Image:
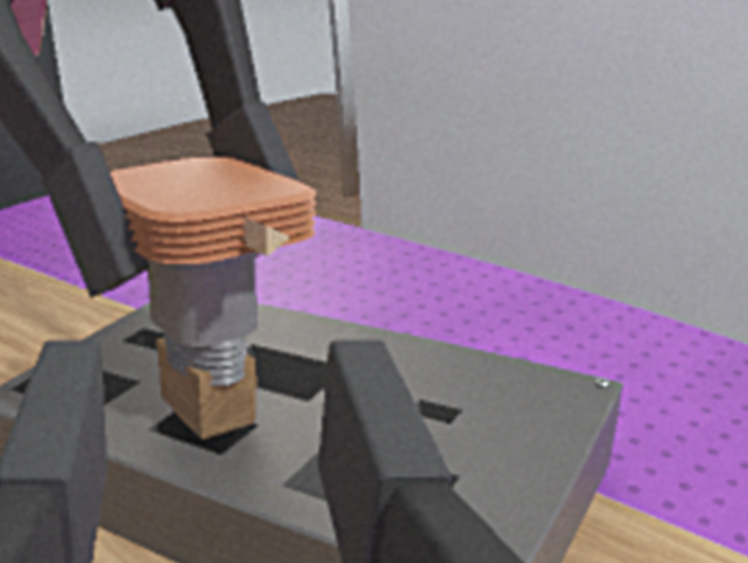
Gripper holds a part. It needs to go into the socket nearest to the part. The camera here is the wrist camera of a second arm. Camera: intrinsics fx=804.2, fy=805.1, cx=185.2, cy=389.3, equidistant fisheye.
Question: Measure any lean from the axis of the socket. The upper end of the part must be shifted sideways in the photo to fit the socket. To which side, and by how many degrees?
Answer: Left, 4°
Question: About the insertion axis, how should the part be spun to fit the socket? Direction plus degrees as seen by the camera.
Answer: CCW 24°
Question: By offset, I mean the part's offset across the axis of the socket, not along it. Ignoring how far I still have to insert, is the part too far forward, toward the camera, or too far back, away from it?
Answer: It's too far back.
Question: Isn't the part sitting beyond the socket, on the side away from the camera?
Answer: Yes
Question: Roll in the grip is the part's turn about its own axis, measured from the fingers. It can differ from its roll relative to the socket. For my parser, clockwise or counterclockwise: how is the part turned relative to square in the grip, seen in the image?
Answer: clockwise
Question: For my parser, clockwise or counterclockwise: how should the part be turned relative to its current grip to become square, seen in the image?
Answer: counterclockwise
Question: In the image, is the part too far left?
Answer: No
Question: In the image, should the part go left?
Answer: Yes
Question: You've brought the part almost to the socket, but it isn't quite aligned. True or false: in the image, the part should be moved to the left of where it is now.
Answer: True
